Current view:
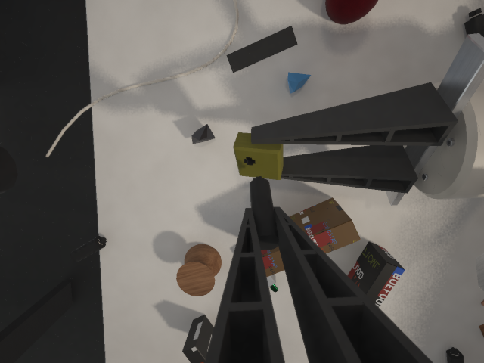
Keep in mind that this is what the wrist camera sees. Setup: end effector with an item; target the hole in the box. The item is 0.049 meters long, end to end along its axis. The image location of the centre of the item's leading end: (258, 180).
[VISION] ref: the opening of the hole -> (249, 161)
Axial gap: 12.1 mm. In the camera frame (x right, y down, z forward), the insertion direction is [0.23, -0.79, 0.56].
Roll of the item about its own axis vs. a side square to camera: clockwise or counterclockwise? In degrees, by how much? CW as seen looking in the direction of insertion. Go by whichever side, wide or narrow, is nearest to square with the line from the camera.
Hard to tell from this view: somewhere between 23.0° clockwise and 11.0° counterclockwise. I'd look again from closer, or from another side.

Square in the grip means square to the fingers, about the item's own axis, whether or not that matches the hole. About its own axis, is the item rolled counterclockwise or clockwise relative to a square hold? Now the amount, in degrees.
Can't tell exactly from this view: somewhere between 15.0° clockwise and 20.0° counterclockwise. I'd look again from closer, or from another side.

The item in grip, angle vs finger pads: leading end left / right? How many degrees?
0.0°

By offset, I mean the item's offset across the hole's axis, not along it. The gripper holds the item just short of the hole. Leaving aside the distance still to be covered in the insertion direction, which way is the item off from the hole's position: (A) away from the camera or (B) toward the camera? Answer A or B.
A

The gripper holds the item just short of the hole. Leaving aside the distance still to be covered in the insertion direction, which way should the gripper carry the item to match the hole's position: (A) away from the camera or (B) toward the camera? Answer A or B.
B

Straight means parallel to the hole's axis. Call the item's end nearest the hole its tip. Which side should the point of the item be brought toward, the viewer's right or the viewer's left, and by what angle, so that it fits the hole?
The viewer's right, 14.6°

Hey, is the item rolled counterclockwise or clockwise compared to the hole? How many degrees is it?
Can't tell exactly from this view: probably between 20.0° clockwise and 15.0° counterclockwise. I'd look again from closer, or from another side.

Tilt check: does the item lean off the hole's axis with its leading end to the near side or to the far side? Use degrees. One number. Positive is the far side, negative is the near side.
11.9

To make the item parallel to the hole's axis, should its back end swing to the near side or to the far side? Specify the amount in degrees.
11.9° to the far side
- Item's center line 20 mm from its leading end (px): (261, 202)
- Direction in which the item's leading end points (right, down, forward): [-0.04, -0.71, 0.70]
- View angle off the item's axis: 45.9°
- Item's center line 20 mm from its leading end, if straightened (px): (252, 204)
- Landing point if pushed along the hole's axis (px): (261, 166)
